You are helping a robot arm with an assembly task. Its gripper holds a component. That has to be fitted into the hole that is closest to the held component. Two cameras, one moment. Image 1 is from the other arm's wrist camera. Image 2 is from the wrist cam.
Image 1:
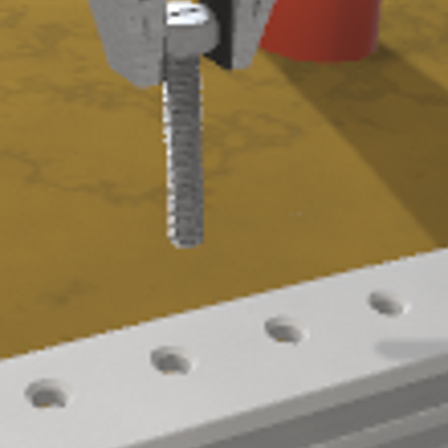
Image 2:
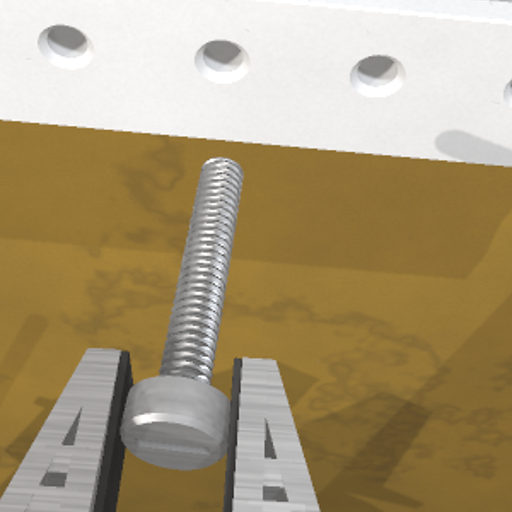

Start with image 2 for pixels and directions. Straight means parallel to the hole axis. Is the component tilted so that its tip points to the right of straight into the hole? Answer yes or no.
yes
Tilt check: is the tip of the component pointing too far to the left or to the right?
right
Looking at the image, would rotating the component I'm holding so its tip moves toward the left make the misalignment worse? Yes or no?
No
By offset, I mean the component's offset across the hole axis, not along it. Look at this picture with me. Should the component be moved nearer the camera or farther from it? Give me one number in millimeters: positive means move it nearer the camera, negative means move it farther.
-1 mm
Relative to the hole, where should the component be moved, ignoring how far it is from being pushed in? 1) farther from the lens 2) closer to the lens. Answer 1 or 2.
1
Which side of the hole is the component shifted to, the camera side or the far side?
The camera side, 1 mm.
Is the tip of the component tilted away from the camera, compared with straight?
Yes
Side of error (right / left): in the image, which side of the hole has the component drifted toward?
Right
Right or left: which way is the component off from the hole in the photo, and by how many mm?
Right, 2 mm
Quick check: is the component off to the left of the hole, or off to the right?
It's off to the right.
